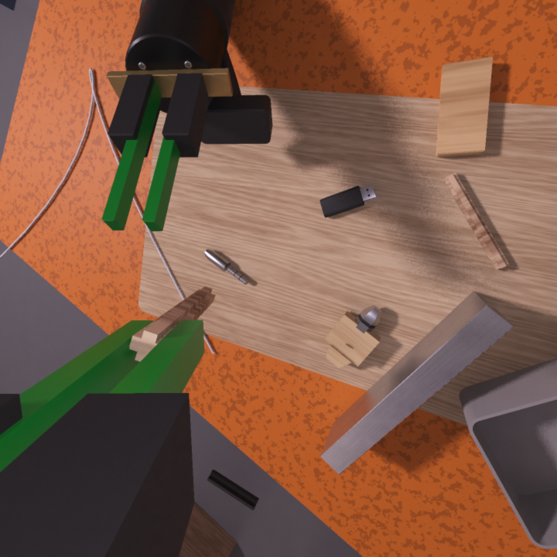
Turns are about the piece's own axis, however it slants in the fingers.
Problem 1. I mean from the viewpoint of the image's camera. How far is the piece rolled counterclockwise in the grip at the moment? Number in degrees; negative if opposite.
-19.8
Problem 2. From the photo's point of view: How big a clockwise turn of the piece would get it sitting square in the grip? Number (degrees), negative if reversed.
-19.8
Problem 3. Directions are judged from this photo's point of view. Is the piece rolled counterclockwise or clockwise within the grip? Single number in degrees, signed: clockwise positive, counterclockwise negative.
19.8
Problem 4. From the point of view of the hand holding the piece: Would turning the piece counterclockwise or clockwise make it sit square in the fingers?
Counterclockwise
